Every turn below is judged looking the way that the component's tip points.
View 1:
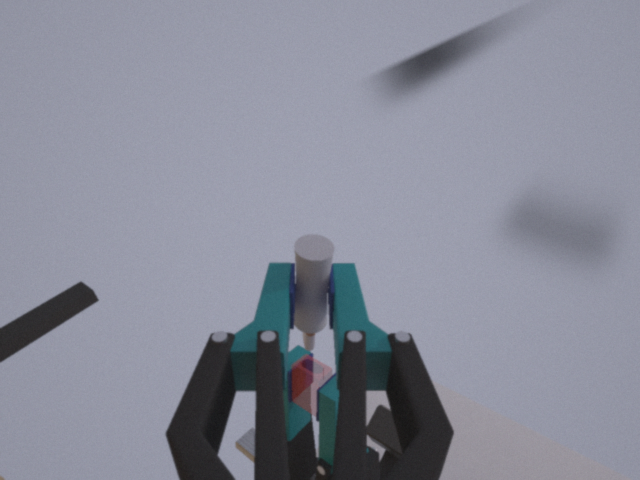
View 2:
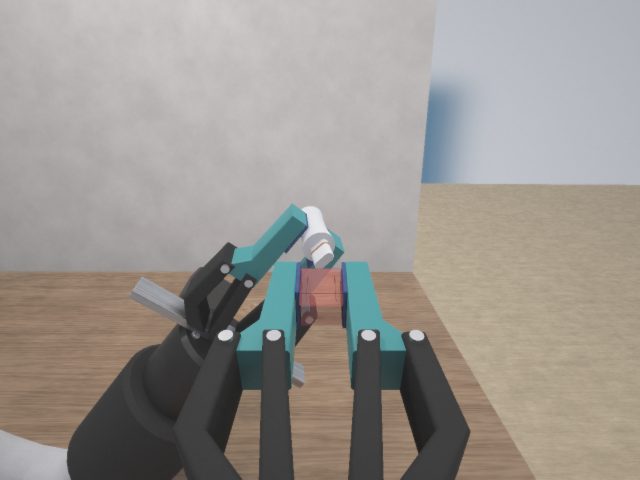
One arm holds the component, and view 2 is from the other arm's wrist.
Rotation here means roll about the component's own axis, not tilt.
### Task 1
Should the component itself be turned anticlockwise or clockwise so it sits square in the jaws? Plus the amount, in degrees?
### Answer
Clockwise, 10 deg
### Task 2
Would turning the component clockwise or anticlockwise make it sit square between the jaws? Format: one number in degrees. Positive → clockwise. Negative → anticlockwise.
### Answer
+10
